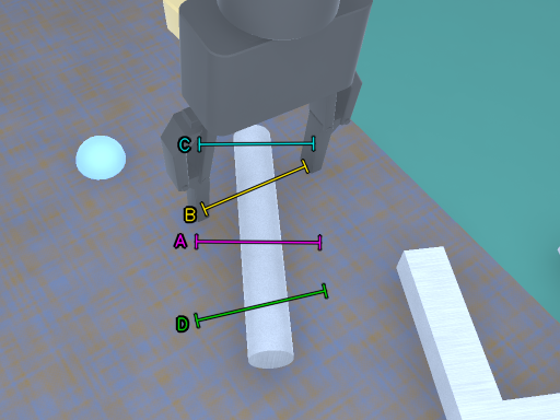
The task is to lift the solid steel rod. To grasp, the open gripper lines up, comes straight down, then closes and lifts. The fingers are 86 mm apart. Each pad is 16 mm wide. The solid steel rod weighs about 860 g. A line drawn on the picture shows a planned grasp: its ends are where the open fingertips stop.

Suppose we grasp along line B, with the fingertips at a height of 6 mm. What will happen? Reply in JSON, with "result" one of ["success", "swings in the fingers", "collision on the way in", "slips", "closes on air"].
{"result": "swings in the fingers"}
